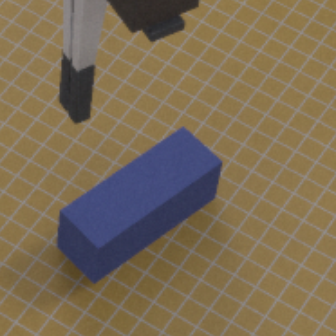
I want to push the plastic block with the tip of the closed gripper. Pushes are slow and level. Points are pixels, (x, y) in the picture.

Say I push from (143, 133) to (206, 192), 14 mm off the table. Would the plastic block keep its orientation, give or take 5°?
No
